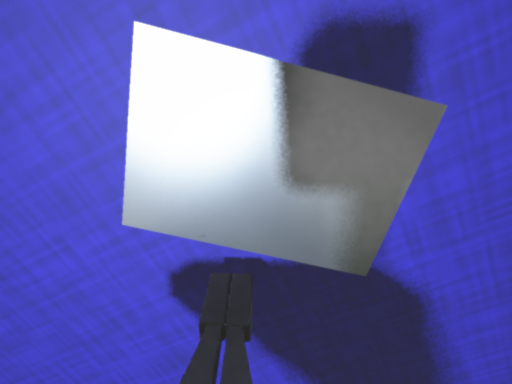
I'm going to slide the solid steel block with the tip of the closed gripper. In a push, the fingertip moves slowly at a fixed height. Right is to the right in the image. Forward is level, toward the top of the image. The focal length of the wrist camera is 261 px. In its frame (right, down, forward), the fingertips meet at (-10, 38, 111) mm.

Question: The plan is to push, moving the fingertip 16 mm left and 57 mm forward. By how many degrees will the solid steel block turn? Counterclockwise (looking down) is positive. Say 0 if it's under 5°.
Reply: -32

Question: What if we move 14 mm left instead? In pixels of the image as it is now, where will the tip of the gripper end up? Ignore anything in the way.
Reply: (199, 280)

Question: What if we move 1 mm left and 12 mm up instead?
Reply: (226, 300)
